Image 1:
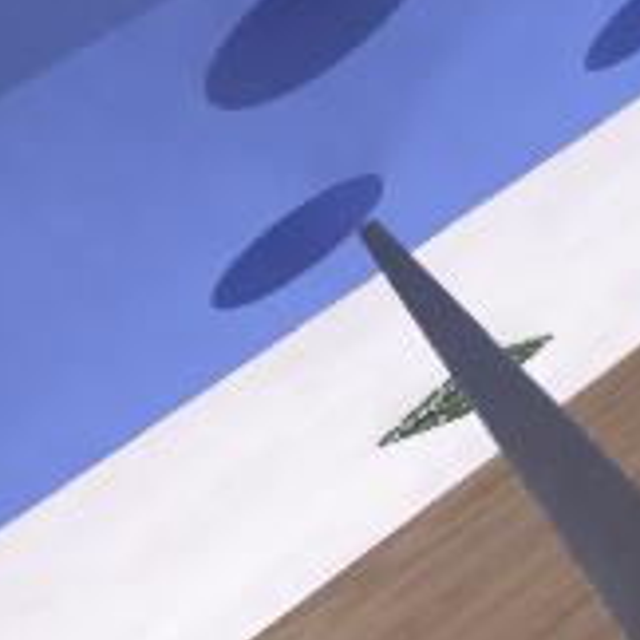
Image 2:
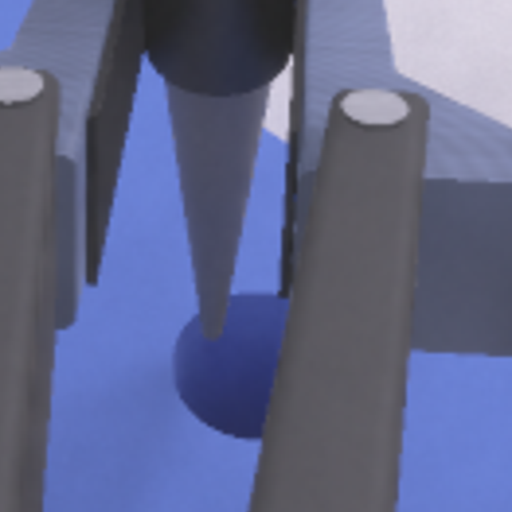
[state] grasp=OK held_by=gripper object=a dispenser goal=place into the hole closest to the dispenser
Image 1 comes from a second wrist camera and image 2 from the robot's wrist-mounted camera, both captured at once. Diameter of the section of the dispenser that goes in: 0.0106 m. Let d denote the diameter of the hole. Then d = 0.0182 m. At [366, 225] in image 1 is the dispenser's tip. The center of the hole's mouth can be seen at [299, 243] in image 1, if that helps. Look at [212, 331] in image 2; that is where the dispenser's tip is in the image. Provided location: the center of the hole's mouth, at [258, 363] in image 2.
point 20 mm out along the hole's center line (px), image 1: [445, 423]
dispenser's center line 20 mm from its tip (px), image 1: [512, 405]
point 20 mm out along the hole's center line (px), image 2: [264, 247]
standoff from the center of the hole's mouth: 2.3 mm
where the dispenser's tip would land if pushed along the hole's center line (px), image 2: [211, 344]
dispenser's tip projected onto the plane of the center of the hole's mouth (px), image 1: [348, 204]
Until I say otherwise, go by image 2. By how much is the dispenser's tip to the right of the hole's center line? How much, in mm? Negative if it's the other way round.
-4.9
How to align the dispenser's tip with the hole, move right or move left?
right
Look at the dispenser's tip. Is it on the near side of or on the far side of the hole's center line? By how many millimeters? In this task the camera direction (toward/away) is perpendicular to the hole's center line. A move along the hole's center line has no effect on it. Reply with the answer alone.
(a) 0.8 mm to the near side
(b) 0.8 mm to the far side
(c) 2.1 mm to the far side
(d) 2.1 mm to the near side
c
